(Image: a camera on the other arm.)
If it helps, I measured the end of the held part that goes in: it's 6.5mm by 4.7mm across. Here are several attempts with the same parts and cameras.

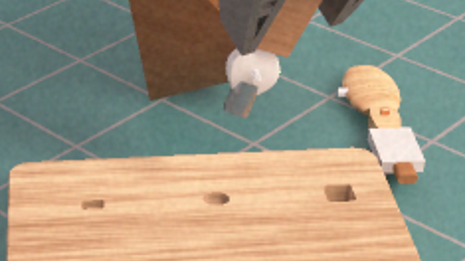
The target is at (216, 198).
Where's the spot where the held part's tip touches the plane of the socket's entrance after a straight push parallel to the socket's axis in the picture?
(229, 205)

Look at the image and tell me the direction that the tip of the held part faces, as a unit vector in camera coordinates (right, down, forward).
[-0.31, 0.79, 0.52]

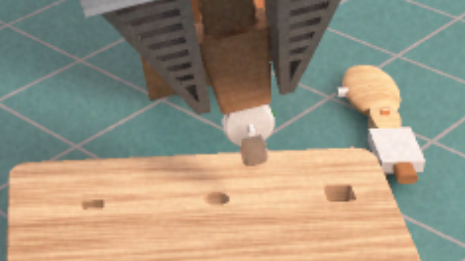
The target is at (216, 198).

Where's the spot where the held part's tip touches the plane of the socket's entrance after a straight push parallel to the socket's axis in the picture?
(252, 197)

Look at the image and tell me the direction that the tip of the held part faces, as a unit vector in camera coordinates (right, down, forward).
[0.23, 0.73, 0.65]

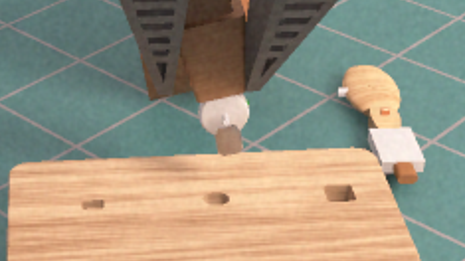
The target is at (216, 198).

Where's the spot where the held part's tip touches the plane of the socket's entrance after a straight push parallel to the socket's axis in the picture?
(227, 189)

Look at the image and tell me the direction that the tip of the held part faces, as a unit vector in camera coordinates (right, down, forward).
[0.22, 0.73, 0.64]

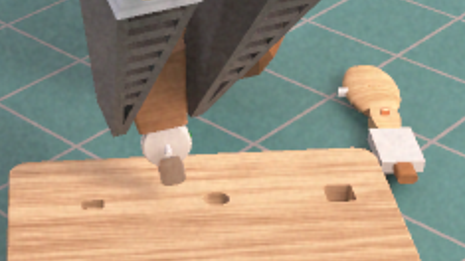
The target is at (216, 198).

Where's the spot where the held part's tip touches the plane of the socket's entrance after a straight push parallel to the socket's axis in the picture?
(173, 200)

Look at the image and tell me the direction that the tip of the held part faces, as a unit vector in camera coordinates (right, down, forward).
[0.20, 0.73, 0.65]

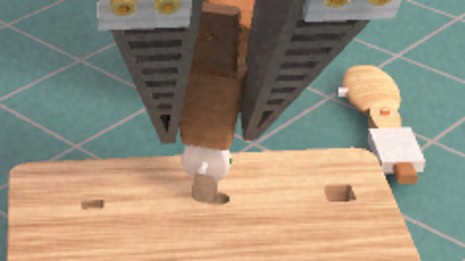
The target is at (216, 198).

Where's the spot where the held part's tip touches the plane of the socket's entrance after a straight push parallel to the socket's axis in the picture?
(204, 199)

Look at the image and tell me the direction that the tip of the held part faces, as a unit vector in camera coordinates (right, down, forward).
[0.02, 0.76, 0.65]

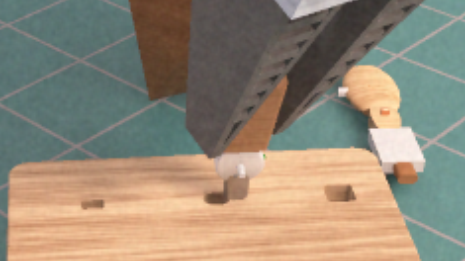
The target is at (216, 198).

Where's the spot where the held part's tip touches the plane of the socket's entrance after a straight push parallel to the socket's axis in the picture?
(235, 198)

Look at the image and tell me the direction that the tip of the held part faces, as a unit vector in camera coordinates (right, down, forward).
[0.01, 0.64, 0.77]

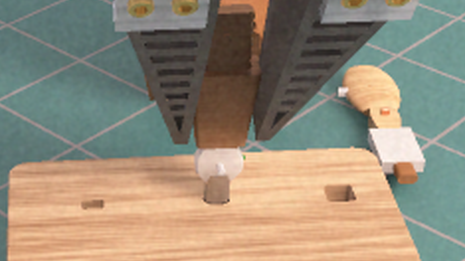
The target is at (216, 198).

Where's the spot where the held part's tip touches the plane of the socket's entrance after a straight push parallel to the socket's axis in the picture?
(216, 198)

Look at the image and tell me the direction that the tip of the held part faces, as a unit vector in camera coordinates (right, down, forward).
[0.02, 0.76, 0.65]
